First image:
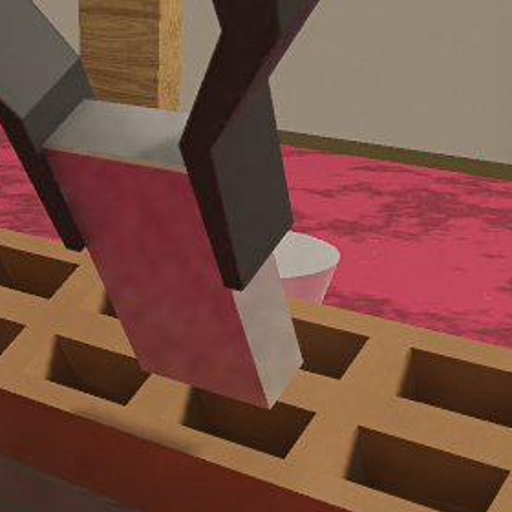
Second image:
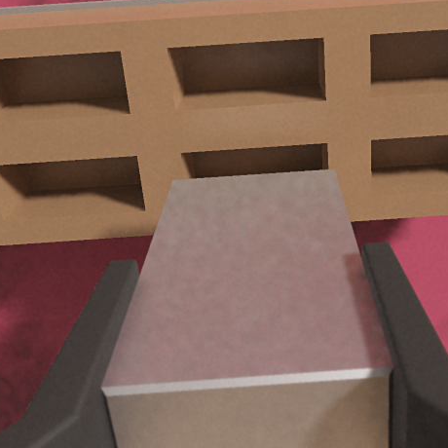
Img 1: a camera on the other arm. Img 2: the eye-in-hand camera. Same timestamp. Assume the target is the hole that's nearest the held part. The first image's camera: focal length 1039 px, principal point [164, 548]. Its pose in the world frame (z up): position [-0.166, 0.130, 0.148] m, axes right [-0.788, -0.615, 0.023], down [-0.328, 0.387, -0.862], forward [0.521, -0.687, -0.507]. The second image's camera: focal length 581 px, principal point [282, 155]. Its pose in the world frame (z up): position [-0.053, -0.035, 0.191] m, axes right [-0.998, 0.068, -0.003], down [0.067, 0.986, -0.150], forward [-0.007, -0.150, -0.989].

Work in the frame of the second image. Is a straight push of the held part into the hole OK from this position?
Yes. It's lined up and straight, so push it straight in.

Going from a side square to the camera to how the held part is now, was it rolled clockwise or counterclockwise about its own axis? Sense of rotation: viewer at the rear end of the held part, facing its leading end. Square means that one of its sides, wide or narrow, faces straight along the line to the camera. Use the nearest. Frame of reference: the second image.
Counterclockwise

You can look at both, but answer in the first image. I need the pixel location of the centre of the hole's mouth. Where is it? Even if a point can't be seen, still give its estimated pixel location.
[235, 415]

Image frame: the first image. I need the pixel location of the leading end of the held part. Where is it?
[221, 368]

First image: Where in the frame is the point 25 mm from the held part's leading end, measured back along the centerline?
[189, 280]

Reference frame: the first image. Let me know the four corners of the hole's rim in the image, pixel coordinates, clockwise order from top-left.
[192, 375], [317, 412], [284, 459], [159, 417]

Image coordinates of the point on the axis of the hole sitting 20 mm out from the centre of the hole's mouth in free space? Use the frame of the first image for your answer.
[214, 351]

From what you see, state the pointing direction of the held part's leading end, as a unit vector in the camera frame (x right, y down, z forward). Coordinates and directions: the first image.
[0.29, 0.55, 0.79]

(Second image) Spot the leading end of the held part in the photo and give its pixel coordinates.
[256, 202]

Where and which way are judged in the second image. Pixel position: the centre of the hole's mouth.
[256, 176]

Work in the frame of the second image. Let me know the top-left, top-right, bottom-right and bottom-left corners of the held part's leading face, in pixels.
[176, 181], [331, 171], [332, 222], [184, 232]

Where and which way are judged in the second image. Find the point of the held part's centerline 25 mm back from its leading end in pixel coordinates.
[255, 267]

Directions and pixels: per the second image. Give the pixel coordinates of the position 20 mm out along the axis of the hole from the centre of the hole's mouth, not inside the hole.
[255, 213]

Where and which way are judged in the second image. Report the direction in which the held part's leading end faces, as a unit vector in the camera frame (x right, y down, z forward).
[-0.03, -0.37, 0.93]

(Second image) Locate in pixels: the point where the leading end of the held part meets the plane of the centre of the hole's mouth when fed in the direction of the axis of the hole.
[257, 175]

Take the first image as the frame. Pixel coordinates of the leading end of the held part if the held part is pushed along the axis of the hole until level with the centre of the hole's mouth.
[236, 415]
